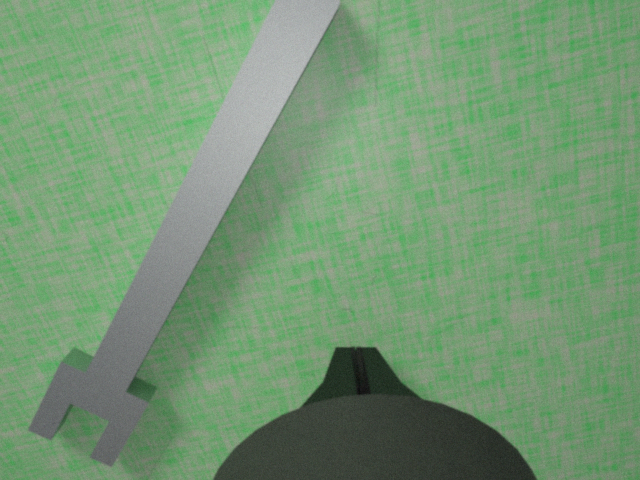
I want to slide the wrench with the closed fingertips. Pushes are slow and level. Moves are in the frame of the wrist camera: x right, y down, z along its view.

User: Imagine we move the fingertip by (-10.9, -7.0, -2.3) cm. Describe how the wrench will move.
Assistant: It slides, and turns counterclockwise by about 30° (seen from above).

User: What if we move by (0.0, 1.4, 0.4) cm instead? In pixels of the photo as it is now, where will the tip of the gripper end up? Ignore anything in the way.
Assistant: (355, 402)

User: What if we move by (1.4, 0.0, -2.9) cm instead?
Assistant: (408, 393)

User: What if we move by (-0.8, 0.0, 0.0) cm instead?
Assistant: (332, 367)
